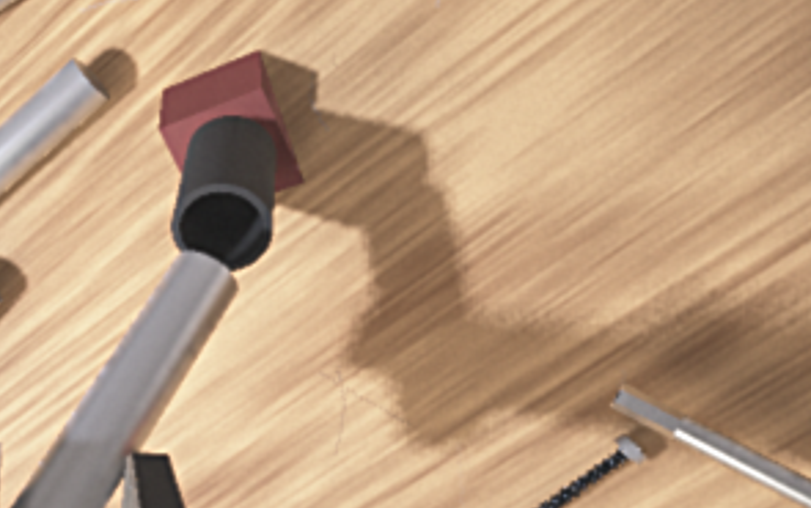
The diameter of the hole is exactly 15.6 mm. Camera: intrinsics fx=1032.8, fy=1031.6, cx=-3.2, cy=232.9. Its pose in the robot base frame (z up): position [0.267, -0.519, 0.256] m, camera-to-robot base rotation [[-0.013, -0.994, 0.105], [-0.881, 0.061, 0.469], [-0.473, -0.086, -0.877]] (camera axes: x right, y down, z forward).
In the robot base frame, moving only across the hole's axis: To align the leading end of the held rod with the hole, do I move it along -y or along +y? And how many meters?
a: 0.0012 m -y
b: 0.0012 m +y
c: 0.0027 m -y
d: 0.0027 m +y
c
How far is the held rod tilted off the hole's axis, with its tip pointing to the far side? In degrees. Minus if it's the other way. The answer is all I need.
-27
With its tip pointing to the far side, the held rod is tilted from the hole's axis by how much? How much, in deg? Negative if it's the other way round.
-27
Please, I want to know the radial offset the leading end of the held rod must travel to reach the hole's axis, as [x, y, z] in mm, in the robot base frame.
[3.2, -2.7, 1.6]
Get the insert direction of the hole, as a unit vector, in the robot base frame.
[0.56, 0.15, -0.82]
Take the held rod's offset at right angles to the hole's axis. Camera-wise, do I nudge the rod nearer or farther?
nearer
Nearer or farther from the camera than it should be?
farther
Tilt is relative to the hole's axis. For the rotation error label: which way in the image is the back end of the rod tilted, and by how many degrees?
Left, 21°
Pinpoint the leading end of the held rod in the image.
[206, 275]
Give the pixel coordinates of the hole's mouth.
[221, 229]
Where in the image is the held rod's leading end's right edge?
[238, 290]
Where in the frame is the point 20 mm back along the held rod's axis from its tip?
[151, 361]
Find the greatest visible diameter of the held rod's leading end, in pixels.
71
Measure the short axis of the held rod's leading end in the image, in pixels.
35
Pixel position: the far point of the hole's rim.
[216, 265]
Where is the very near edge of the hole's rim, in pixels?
[226, 191]
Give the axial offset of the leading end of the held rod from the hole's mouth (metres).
0.0104
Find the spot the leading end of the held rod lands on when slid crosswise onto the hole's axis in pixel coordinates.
[217, 256]
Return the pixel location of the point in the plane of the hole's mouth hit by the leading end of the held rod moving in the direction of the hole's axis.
[210, 247]
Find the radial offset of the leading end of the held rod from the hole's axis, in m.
0.0045
